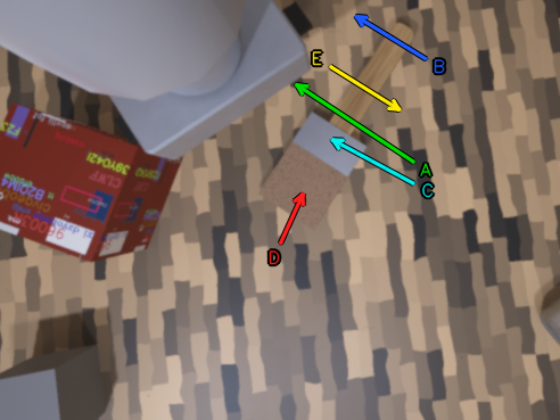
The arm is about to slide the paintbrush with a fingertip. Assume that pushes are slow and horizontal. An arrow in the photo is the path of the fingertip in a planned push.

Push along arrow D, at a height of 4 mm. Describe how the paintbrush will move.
It slides along with almost no turn.
